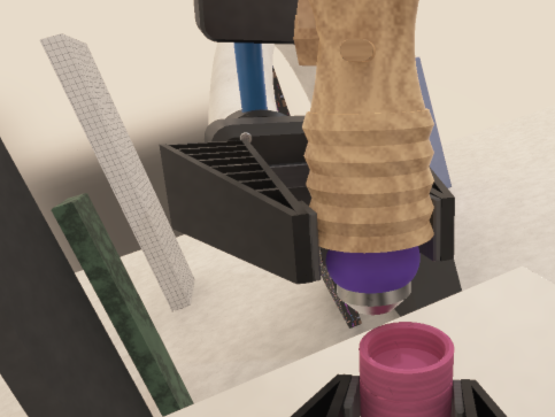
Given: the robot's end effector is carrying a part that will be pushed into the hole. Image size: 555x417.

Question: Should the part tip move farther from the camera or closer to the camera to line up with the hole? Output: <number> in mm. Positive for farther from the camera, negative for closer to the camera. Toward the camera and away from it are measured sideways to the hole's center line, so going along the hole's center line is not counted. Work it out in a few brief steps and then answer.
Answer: Tip at [374, 306], hole at [406, 344]
Gap along the axis ≈ 6.2 mm
Pushed straight in, it lands at [374, 326]
Its miss has a component of 17.7 px farther from the camera
Scale that way ≈ 1.96 px/mm
Offset = 17.7 / 1.96 = 9.0 mm
=> -9.0
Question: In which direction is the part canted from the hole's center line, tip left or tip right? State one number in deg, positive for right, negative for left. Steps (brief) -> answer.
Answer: Tip at [374, 306]
50 mm back along its center line: [368, 114]
If it were straight, that would be at [372, 115]
The difference has a component of 4.3 px left
At about 4.22 px/mm, that's 4.3 / 4.22 = 1.0 mm
Its tail end leans asin(1.0 / 50) = 1° that way, so its tip points right
=> 1
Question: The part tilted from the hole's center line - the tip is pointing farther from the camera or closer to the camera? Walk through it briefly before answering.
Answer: If it were straight, the part would be seen about 63° from end-on
It's seen about 66° from end-on
Its tail end leans 66 - 63 = 3° farther from the camera, so its tip points closer to the camera
=> Closer
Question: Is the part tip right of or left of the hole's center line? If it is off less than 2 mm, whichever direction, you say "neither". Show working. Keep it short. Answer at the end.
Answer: Tip at [374, 306], hole at [406, 344]
Gap along the axis ≈ 6.2 mm
Pushed straight in, it lands at [374, 326]
Its miss has a component of 31.6 px left
Scale that way ≈ 3.79 px/mm
Offset = 31.6 / 3.79 = 8.3 mm
=> Left
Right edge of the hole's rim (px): [445, 344]
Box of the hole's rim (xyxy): [367, 324, 445, 366]
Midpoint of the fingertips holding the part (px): [379, 239]
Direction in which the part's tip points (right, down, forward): [0.02, 0.96, 0.29]
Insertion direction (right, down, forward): [0.00, 0.94, 0.34]
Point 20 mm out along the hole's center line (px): [407, 272]
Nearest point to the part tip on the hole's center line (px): [406, 322]
